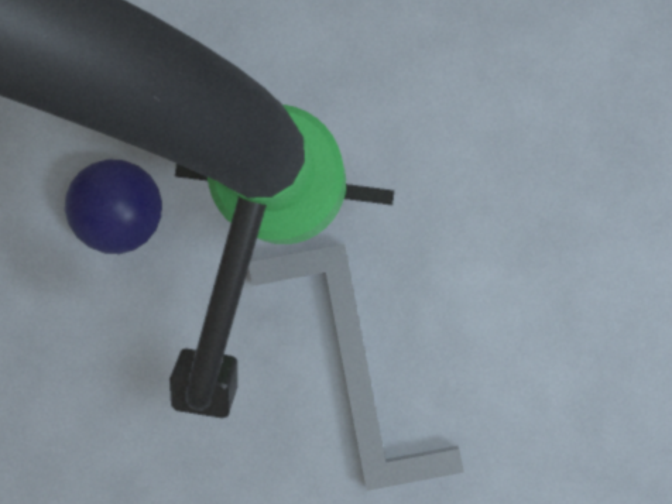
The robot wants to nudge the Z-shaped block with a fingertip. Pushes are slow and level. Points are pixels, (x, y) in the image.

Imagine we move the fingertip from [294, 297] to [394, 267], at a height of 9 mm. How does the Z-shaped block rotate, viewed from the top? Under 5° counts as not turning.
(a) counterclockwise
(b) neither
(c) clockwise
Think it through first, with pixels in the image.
In the image, it goes mostly right.
The center of mass is at [356, 366].
The push's line passes above the center of mass.
Pushing right, above the center of mass, turns it clockwise.
Answer: c
